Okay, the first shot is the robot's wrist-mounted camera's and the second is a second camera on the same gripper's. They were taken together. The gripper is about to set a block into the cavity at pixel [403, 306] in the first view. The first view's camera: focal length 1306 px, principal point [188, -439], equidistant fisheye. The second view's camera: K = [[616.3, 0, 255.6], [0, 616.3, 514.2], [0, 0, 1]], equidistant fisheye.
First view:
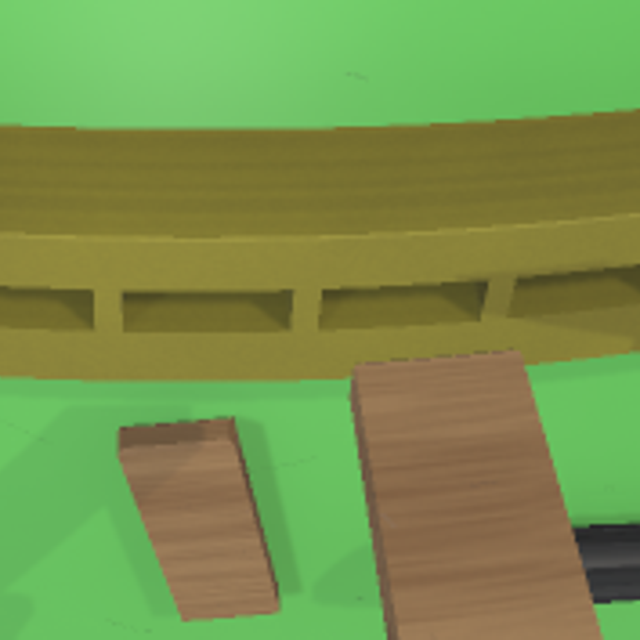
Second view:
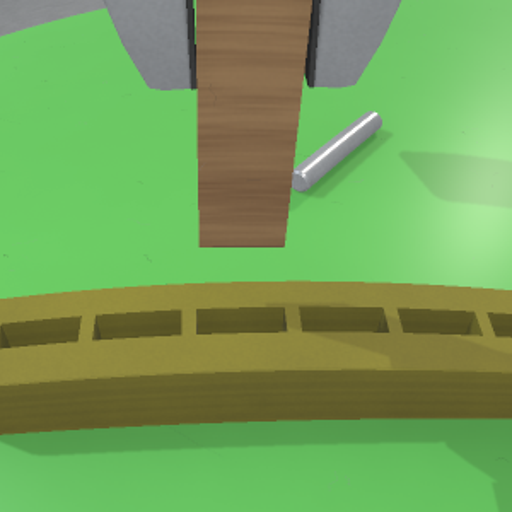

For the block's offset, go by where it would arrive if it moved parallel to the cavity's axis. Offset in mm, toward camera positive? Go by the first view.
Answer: 7.4 mm
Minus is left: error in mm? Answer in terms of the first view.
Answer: 1.9 mm
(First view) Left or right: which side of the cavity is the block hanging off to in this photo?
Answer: right
